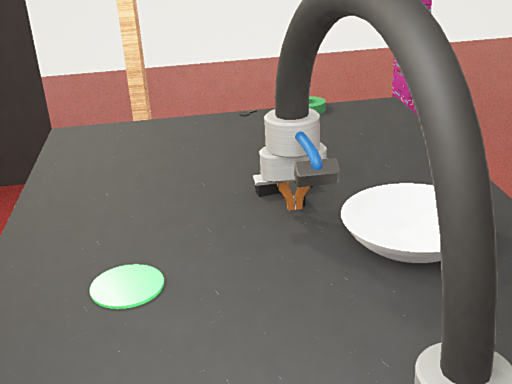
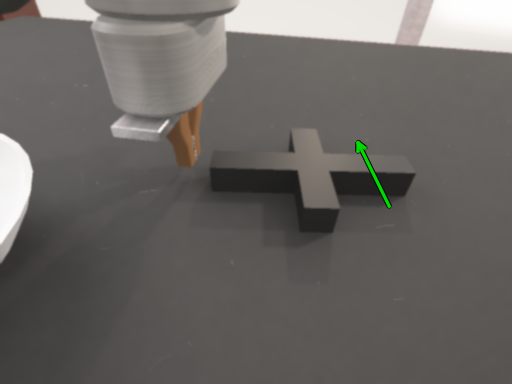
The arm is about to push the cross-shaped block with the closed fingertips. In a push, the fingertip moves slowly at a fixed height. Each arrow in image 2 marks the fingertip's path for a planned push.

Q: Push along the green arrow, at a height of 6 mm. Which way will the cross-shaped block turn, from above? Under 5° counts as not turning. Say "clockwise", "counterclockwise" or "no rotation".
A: counterclockwise

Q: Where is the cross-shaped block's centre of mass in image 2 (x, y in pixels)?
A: (309, 173)
